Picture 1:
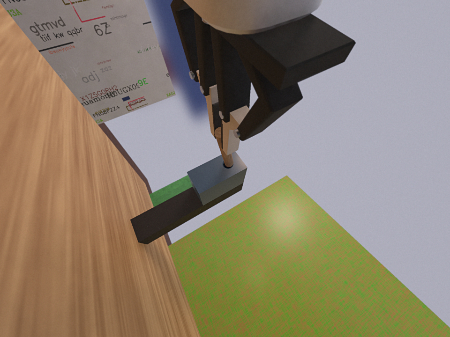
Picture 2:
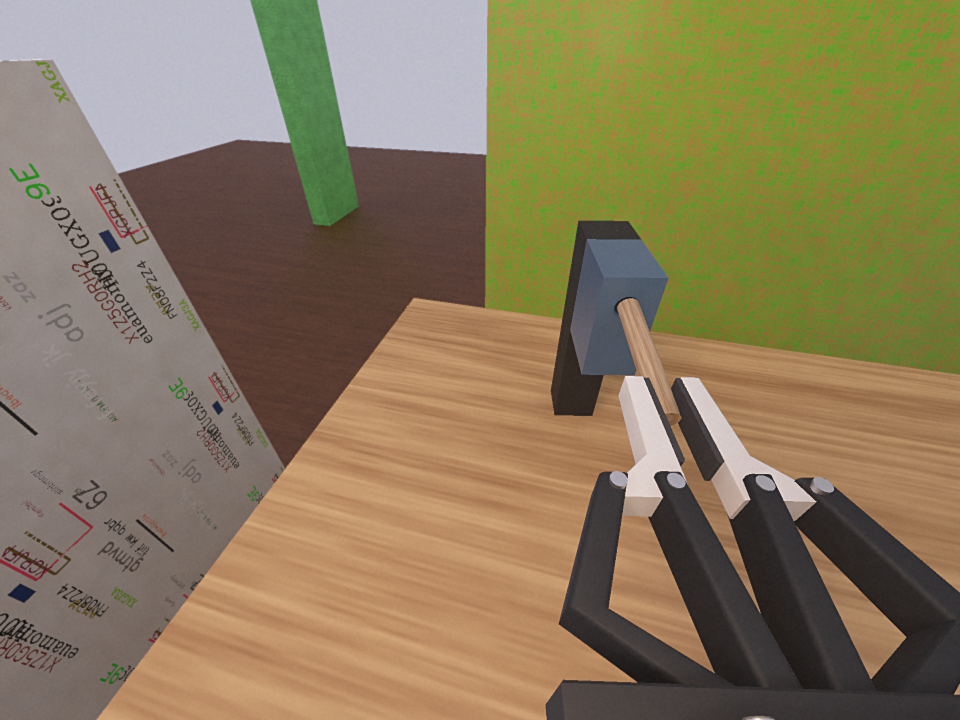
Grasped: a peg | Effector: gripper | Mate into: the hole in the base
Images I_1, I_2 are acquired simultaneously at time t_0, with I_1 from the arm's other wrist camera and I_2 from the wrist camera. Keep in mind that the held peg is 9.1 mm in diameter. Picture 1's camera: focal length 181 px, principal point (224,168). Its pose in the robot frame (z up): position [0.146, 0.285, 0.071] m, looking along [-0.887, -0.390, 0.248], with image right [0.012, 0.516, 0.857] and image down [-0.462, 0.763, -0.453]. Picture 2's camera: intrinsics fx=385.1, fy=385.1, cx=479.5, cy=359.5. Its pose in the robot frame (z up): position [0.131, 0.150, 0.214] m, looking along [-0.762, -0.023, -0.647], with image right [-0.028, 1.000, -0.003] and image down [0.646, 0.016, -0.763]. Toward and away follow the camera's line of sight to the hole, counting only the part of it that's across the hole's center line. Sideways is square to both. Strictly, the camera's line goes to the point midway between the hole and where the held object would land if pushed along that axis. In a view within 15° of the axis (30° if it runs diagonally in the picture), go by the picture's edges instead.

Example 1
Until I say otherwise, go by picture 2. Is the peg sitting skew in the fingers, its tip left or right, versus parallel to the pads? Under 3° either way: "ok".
ok

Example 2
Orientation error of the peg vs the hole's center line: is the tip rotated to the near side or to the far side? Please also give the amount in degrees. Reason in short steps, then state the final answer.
Tip at (628,306)
50 mm back along its center line: (661,402)
If it were straight, that would be at (667,386)
The difference has a component of 15.1 px to the far side
At about 1.93 px/mm, that's 15.1 / 1.93 = 7.8 mm
Its back end leans asin(7.8 / 50) = 9° that way, so its tip points to the near side
Answer: 9° to the near side

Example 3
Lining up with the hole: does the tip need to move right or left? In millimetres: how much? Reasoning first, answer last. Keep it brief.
Tip at (628,306), hole at (626,308)
Gap along the axis ≈ 1.0 mm
Pushed straight in, it lands at (627,305)
Its miss has a component of 2.1 px right
Scale that way ≈ 2.45 px/mm
Offset = 2.1 / 2.45 = 0.9 mm
Answer: 0.9 mm left

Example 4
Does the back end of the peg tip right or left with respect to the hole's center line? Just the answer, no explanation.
left
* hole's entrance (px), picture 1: (227,163)
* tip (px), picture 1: (229,162)
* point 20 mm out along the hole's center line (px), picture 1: (228,153)
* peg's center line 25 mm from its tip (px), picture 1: (226,151)
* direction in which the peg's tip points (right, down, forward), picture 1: [0.13, 0.36, 0.92]
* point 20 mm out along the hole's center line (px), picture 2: (639,335)
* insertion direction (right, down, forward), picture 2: [0.03, -0.65, 0.76]
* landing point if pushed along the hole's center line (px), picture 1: (229,163)

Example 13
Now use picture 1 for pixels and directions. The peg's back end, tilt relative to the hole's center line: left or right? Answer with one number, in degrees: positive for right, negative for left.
-8

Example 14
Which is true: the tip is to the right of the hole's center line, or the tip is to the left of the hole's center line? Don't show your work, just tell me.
right

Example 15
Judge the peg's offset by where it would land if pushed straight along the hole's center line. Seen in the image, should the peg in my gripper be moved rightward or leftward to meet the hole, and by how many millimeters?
Leftward, 1.3 mm
